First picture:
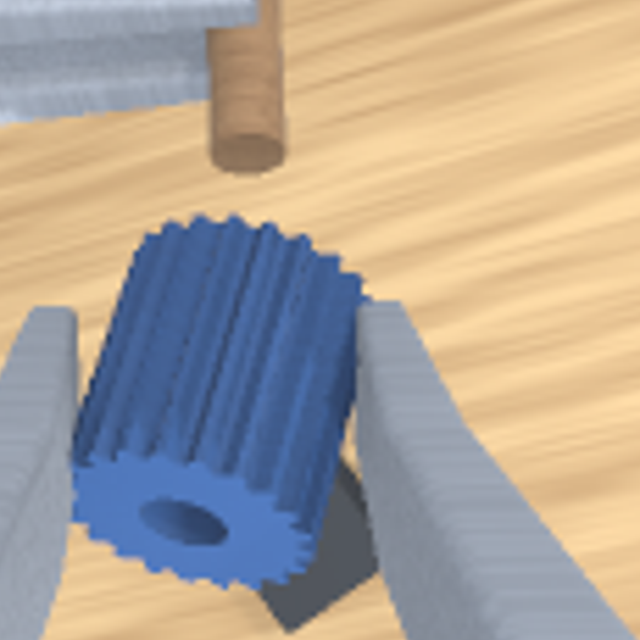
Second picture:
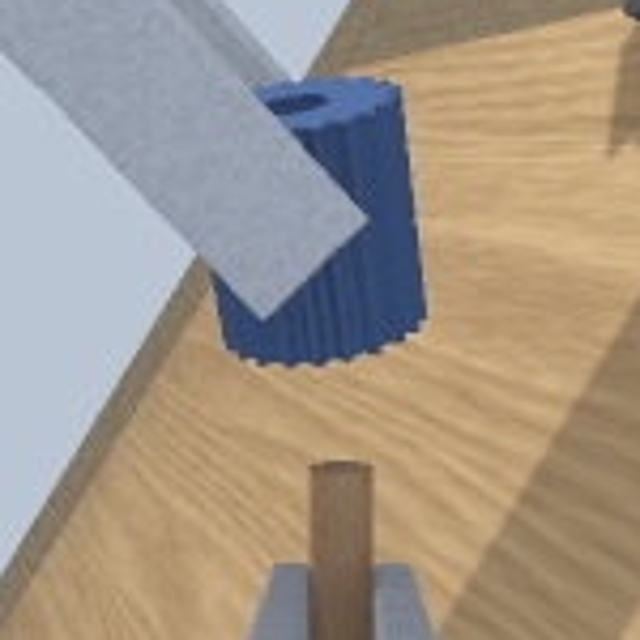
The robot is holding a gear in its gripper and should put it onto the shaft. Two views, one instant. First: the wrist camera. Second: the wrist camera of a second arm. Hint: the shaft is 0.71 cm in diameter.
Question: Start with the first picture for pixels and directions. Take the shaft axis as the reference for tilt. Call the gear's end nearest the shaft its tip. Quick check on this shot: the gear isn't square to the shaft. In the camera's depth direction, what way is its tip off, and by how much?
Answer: Away from the camera, 6°
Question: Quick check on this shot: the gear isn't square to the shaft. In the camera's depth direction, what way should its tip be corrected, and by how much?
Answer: Toward the camera, 6°
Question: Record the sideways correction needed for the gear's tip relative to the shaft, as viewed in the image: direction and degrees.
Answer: Left, 15°
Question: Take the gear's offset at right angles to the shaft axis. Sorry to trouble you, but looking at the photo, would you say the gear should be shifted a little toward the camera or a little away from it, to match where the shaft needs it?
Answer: away
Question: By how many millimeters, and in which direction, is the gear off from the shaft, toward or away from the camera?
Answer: 1.7 mm toward the camera
